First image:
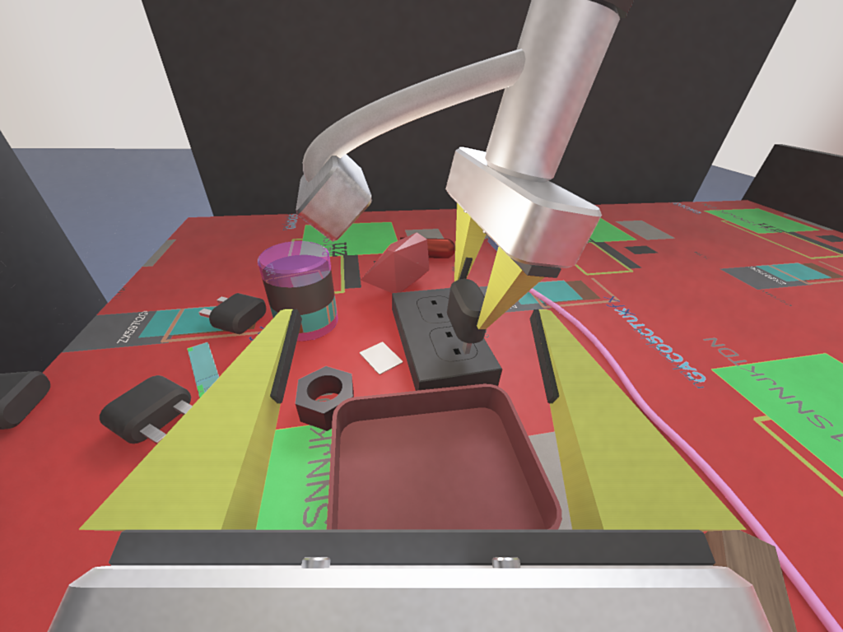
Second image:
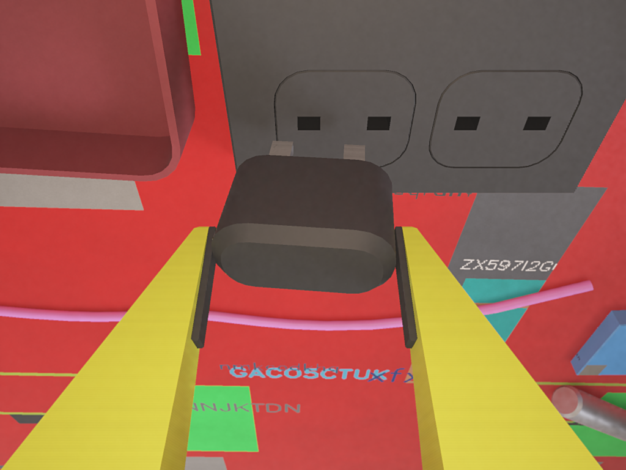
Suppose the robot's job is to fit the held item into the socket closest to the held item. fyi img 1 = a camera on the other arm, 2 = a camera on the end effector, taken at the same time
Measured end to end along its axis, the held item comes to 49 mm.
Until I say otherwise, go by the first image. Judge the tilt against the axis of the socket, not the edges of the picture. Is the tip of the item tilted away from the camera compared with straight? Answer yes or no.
yes
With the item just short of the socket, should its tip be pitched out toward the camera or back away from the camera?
Out toward the camera
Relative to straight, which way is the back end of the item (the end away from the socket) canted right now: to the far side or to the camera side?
Camera side
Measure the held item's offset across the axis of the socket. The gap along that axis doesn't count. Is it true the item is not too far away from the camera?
Yes
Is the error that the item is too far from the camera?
No
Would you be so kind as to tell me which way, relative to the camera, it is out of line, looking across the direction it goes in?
Toward the camera
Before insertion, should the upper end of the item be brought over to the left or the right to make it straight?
left
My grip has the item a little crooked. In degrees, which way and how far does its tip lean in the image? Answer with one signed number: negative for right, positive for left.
2°
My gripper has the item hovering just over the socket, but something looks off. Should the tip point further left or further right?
Further right.
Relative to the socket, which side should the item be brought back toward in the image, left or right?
Left
